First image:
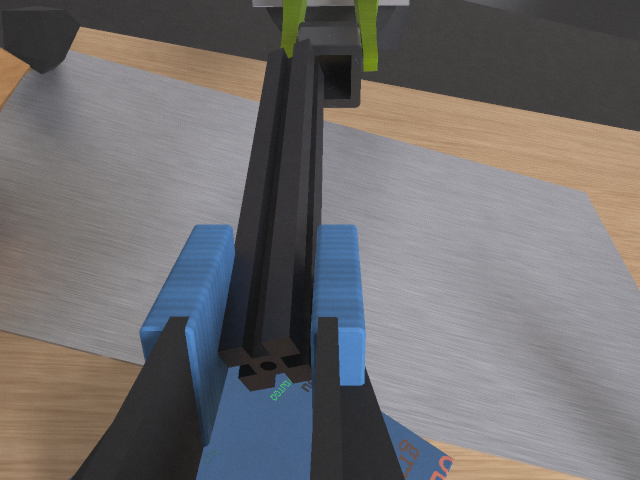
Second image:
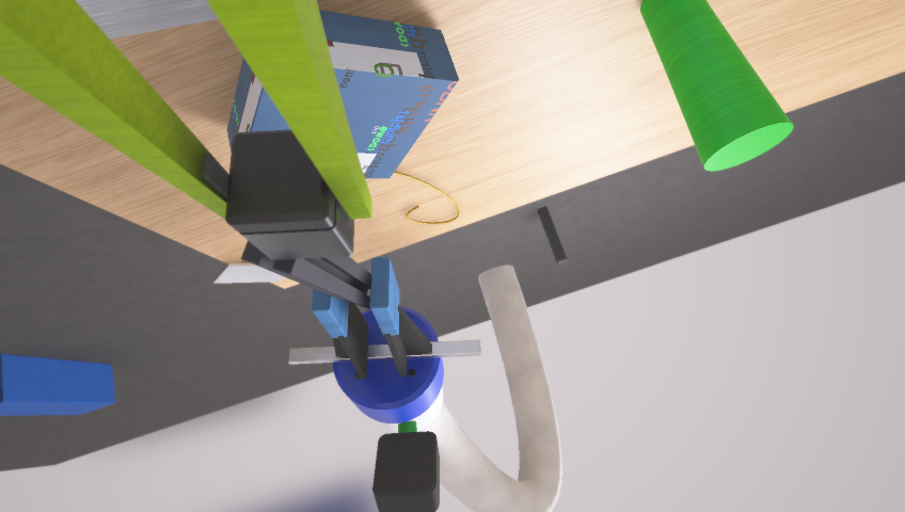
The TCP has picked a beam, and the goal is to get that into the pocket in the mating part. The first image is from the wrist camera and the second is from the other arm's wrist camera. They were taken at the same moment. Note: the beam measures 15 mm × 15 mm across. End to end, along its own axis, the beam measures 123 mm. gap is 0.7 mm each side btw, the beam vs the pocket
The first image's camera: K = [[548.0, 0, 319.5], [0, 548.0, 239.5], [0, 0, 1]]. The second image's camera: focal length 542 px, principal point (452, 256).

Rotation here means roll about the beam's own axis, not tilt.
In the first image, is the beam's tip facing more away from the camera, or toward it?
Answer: Away

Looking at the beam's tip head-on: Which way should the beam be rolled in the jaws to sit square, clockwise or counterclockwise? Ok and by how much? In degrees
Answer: Counterclockwise, 20 degrees
